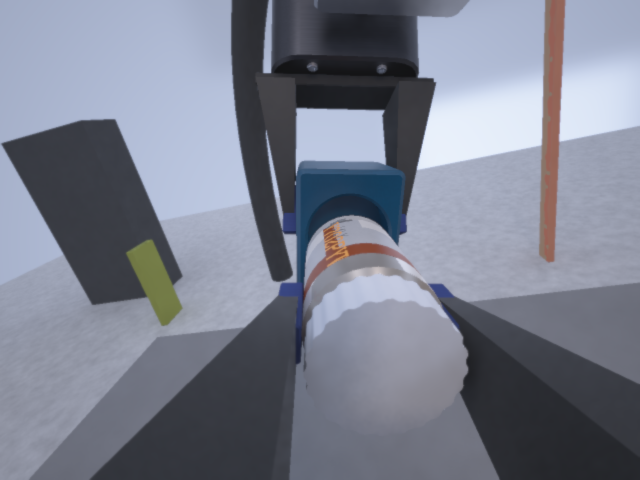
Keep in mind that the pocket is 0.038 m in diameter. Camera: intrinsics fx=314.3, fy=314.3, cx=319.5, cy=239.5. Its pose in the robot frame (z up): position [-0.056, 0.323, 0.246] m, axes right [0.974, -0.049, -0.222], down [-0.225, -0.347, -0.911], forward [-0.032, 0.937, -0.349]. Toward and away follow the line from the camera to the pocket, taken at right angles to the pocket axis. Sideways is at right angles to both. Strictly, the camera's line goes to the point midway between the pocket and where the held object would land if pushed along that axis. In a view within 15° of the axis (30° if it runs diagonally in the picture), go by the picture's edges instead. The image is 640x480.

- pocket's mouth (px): (348, 236)
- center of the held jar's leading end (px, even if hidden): (349, 256)
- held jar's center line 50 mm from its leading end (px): (370, 322)
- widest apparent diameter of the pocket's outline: 82 px
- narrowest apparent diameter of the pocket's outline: 77 px
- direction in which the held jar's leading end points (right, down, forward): [-0.02, -0.30, 0.95]
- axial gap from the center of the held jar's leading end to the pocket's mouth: 16.4 mm
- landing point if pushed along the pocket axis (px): (345, 244)
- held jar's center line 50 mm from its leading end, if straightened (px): (373, 325)
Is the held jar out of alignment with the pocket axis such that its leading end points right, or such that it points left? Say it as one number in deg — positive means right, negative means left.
1
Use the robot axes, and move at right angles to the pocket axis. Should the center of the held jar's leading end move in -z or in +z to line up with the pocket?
+z
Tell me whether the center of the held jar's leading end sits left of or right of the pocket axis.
left
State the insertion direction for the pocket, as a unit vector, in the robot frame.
[0.00, 1.00, -0.03]
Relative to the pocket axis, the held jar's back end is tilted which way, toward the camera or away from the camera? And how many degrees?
toward, 1°
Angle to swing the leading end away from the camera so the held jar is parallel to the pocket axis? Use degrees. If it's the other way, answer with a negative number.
-1
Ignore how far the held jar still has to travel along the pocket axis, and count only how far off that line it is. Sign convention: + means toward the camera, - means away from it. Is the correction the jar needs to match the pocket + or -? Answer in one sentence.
The correction is +.
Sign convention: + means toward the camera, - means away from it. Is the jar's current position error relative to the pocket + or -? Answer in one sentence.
The error is -.
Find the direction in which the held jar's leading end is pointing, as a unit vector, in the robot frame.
[0.02, 1.00, -0.05]
